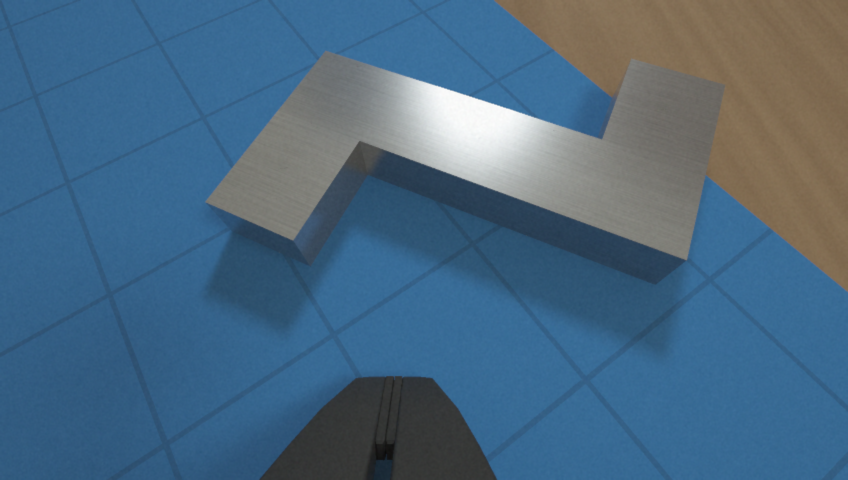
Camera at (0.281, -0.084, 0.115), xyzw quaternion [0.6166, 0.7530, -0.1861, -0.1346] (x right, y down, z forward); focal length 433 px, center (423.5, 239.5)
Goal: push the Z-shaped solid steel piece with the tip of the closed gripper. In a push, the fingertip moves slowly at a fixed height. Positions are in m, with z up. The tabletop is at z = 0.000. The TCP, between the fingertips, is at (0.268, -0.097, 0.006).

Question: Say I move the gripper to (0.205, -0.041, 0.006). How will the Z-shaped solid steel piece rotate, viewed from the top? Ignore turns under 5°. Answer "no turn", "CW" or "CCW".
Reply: CCW

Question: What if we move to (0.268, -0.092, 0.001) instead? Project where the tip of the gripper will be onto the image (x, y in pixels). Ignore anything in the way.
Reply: (415, 391)
